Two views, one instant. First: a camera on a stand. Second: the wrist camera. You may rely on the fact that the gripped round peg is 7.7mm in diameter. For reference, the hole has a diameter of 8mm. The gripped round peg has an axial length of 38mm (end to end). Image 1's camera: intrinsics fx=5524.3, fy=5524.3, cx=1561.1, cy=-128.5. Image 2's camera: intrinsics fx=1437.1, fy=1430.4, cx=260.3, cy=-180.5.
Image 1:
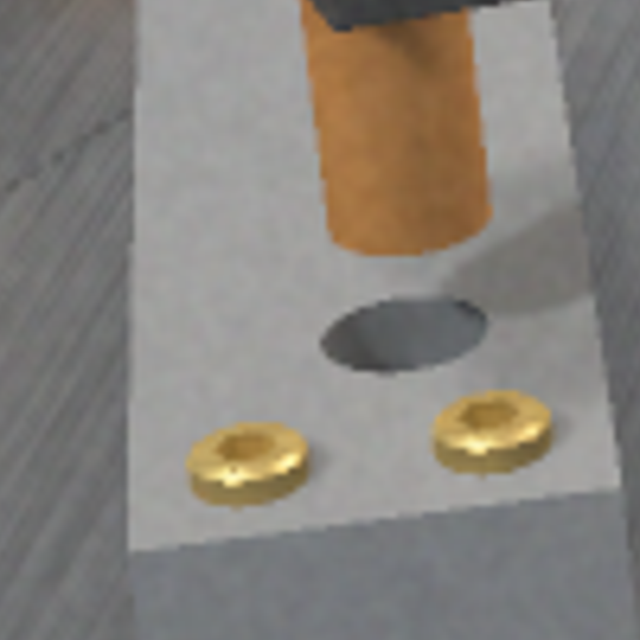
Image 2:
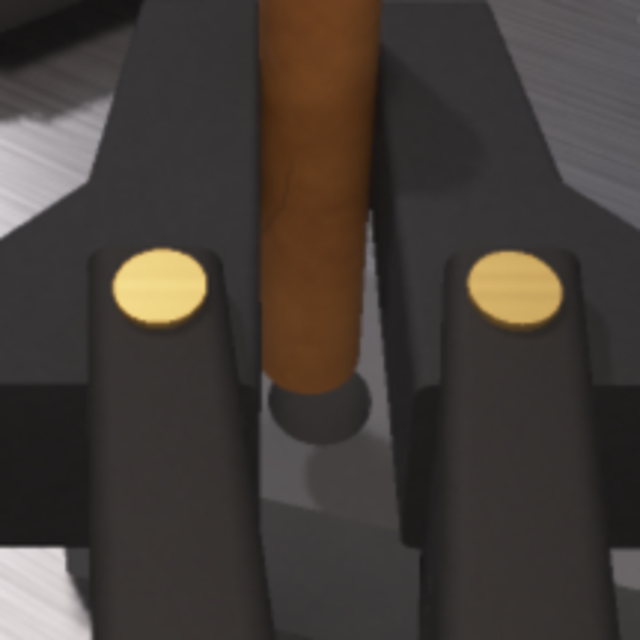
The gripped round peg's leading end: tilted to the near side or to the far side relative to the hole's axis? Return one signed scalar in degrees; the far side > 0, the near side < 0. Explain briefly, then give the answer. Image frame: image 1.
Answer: If it were straight, the gripped round peg would be seen about 64° from end-on
It's seen about 64° from end-on
Its top leans 64 - 64 = 0°
Answer: 0

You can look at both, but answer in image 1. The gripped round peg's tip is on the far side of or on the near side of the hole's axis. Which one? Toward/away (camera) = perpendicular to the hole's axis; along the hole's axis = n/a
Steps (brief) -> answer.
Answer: Image 1: leading end at (410, 220), hole at (405, 334)
Image 2: leading end at (307, 350), hole at (319, 399)
Let g be the gap along the axis, d the offset away from image 1's camera, and s the offset to the right in image 1
s ≈ 0.9 mm
In image 1 it looks 5.3 mm out along the axis: 0.89 g + 0.45 d = 5.3
In image 2 it looks -1.0 mm across the axis (right is positive): 0.99 d - 0.17 s = -1.0
Solving: g = 6.4 mm, d = -0.9 mm
Answer: near side

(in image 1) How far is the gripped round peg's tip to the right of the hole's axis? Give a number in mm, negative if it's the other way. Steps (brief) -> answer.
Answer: Leading end at (410, 220), hole at (405, 334)
Gap along the axis ≈ 6.4 mm
Pushed straight in, it lands at (424, 340)
Its miss has a component of 18.5 px right
Scale that way ≈ 21.28 px/mm
Offset = 18.5 / 21.28 = 0.9 mm
Answer: 0.9

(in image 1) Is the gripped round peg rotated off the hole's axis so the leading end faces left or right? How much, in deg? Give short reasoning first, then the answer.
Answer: Leading end at (410, 220)
10 mm back along its center line: (387, 29)
If it were straight, that would be at (387, 29)
The difference has a component of 0.0 px left
At about 21.82 px/mm, that's 0.0 / 21.82 = 0.0 mm
Its top leans asin(0.0 / 10) = 0° that way
Answer: 0 degrees

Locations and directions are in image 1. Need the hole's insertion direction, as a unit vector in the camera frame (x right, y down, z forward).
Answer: [0.03, 0.92, 0.39]

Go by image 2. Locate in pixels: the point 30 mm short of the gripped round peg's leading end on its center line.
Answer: (319, 31)

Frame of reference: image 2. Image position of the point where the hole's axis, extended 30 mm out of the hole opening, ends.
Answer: (332, 101)

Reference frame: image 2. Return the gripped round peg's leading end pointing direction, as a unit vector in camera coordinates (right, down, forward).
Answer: [-0.01, 0.86, 0.50]

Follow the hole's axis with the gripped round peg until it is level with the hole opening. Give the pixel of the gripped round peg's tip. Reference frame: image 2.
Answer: (305, 406)
